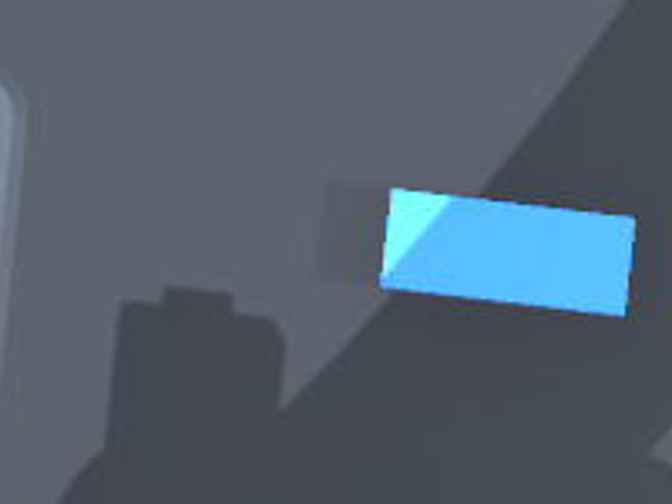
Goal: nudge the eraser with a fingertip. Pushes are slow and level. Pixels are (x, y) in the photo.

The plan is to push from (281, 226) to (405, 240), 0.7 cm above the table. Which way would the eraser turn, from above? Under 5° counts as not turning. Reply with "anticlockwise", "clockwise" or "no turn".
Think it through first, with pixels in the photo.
In the photo, it goes mostly right.
The center of mass is at (506, 253).
The push's line passes through the center of mass.
Pushing right, through the center of mass, slides it with almost no turn.
Answer: no turn
